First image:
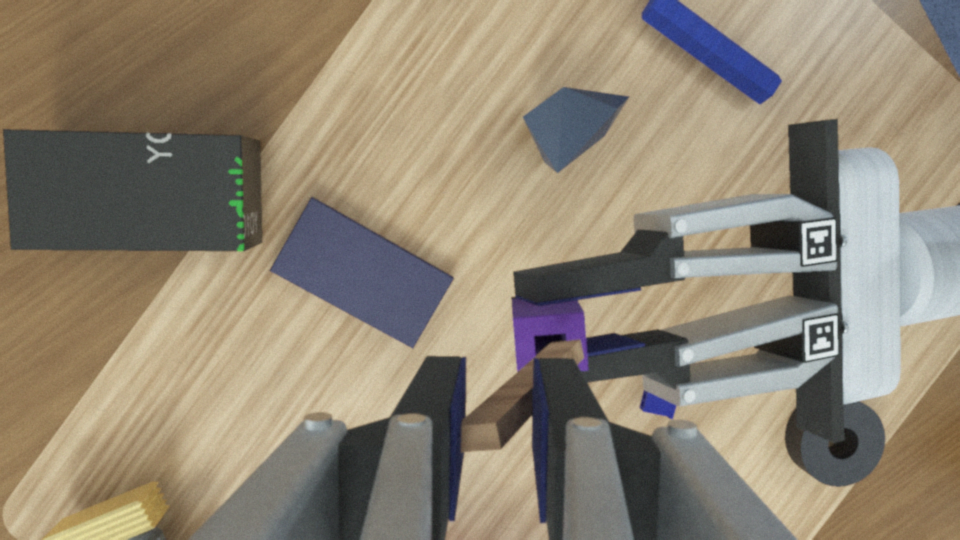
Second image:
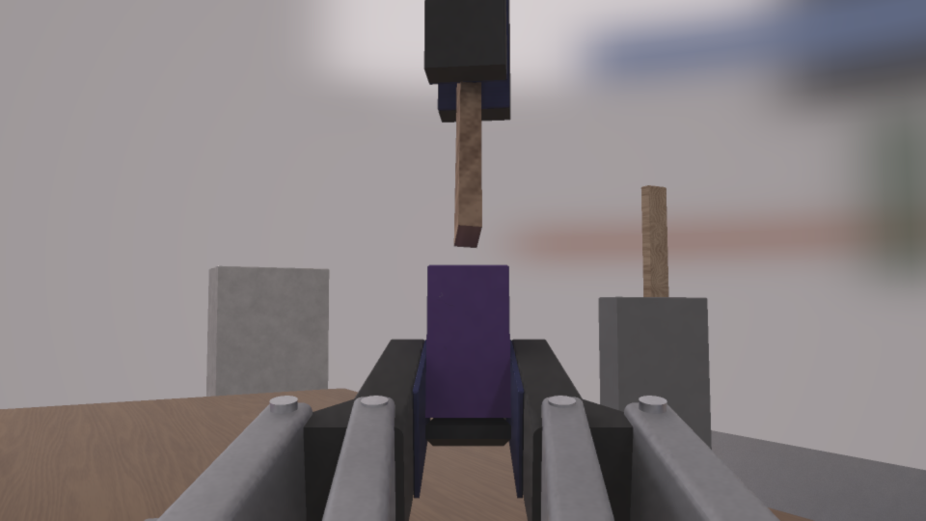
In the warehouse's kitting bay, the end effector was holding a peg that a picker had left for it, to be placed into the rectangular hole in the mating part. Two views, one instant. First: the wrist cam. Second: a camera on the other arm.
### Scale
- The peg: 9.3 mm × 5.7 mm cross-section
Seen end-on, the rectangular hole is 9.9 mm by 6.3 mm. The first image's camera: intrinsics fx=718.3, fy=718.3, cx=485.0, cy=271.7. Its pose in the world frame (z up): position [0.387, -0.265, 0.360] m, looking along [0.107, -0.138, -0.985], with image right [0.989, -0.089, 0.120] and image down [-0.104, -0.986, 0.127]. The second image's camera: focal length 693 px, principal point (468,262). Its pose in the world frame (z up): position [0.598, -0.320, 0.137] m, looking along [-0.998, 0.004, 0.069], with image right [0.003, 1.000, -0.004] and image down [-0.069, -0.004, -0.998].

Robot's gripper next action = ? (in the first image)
Tilt the peg's rear end 20 degrees right, pivoting on its tip. Twist it 7 degrees clockwise, as seen from its rear end. Shift the peg 4.4 mm left. Then slide it straight in.

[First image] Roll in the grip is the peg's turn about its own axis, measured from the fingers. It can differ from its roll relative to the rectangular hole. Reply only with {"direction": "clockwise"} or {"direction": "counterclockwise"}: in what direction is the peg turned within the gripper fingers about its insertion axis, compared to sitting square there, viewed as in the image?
{"direction": "counterclockwise"}

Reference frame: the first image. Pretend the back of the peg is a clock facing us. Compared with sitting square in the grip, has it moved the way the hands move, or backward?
It has moved backward, 13°.

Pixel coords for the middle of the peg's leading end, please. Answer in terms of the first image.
(567,350)

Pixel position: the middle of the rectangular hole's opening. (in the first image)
(550,344)

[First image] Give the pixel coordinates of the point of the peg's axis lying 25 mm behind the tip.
(543,373)

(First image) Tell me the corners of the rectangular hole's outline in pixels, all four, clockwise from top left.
(533,335), (565,333), (567,353), (535,355)

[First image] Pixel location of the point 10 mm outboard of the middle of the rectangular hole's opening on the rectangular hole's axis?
(552,352)

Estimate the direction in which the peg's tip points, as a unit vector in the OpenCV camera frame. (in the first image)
[0.36, -0.15, 0.92]

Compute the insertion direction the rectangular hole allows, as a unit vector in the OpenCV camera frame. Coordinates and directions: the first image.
[0.02, -0.14, 0.99]

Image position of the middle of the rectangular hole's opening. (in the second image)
(468,274)

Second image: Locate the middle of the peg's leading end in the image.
(467,236)

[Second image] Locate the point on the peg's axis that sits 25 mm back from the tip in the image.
(468,157)

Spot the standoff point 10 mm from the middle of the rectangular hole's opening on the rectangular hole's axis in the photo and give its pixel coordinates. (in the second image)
(468,234)

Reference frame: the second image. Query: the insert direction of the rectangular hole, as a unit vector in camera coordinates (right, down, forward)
[0.00, 0.98, -0.21]

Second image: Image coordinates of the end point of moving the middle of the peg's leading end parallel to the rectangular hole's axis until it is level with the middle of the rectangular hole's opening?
(467,270)

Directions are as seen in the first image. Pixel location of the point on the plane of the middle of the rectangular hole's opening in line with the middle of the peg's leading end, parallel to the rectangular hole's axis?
(564,343)

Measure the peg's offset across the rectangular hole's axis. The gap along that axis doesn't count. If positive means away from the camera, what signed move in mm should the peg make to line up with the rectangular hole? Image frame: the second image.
+4.4 mm

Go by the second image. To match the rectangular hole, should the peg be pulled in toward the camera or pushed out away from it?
Pushed out
